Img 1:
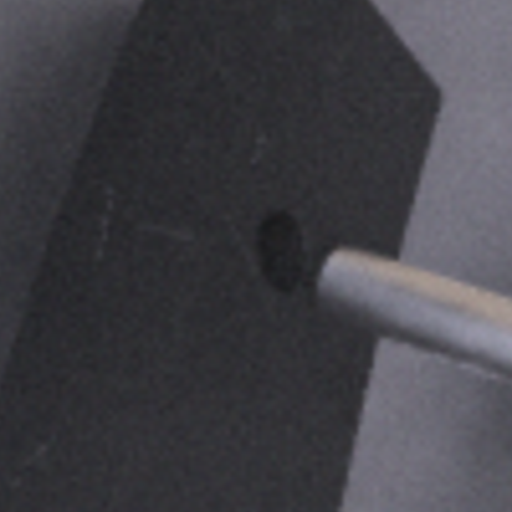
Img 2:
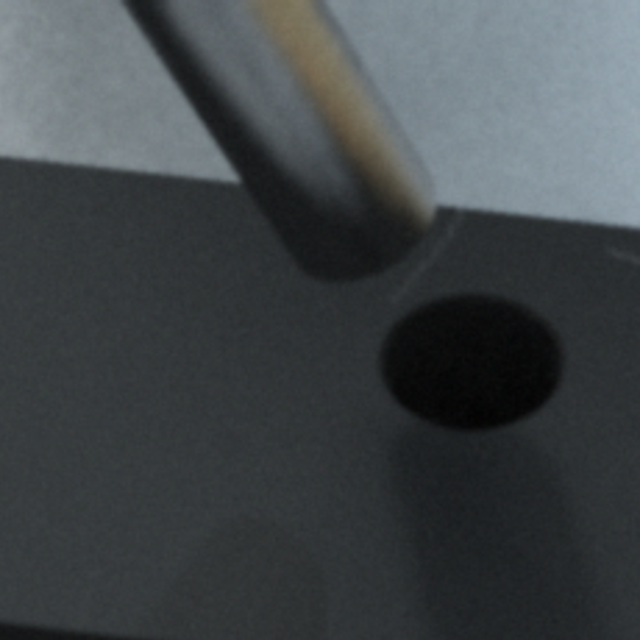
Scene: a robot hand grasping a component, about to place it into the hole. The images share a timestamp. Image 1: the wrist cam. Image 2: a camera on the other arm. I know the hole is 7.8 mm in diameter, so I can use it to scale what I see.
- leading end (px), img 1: (336, 280)
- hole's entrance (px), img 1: (283, 250)
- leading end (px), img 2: (368, 227)
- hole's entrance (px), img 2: (472, 361)
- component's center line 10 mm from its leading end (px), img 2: (265, 65)
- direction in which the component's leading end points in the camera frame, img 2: [0.36, 0.45, 0.82]
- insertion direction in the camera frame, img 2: [-0.01, 0.55, 0.83]
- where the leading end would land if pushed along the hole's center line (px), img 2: (375, 355)
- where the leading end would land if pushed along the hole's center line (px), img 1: (274, 290)
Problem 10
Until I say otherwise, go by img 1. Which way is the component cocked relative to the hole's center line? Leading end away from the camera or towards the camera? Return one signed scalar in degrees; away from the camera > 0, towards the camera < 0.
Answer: 6.3
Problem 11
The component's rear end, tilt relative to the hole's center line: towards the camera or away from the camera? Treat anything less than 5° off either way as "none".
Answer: towards
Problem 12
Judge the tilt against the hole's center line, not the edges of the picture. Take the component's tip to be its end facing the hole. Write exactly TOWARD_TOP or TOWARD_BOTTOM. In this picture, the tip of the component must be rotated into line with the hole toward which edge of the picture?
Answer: TOWARD_BOTTOM
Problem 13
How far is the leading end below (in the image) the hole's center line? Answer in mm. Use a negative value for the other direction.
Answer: 4
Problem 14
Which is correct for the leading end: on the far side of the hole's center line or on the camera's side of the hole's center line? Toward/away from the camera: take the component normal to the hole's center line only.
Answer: camera's side
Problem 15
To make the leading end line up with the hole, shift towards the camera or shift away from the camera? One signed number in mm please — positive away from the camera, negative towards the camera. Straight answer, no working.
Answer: 2
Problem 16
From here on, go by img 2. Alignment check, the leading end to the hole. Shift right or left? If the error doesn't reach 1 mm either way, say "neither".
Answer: right
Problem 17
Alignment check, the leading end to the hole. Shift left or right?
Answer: right
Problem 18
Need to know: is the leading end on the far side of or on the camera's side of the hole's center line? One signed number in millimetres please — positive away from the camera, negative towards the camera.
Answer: 1
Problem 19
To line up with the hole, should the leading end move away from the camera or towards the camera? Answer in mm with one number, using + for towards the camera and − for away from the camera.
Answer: 1
